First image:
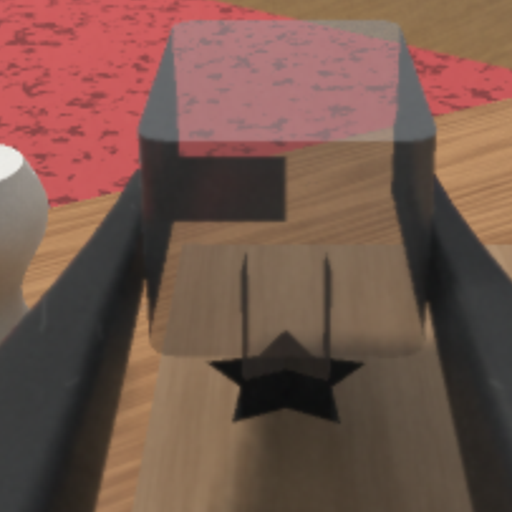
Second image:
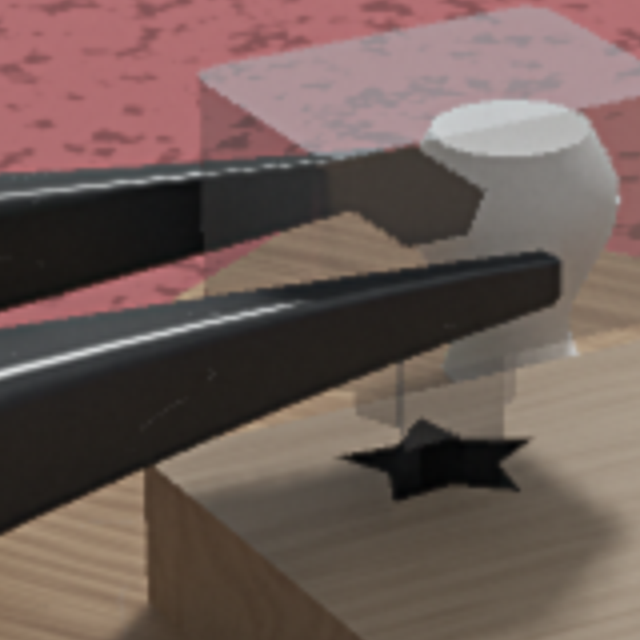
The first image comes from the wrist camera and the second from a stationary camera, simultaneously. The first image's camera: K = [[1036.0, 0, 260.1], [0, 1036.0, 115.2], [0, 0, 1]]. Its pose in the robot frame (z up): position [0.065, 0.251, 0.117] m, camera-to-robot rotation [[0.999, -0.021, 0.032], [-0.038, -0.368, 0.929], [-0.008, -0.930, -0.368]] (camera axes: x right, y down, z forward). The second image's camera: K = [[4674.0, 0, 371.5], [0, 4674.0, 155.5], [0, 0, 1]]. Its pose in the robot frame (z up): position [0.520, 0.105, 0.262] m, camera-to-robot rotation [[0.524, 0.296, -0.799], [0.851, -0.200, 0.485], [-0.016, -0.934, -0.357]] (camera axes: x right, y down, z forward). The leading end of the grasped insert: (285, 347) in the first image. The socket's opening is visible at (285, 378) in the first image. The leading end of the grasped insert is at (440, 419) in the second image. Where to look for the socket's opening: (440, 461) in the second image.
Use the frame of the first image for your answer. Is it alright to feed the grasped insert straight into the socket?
Yes. It's lined up and straight, so slide it straight in.
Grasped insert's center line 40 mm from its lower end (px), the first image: (286, 103)
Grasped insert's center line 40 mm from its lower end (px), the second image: (436, 115)
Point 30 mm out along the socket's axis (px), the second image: (437, 236)
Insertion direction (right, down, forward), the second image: [0.02, 0.93, 0.36]
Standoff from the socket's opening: 5.6 mm
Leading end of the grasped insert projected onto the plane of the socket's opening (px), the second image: (440, 461)
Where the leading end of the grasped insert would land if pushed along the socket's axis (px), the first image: (285, 378)
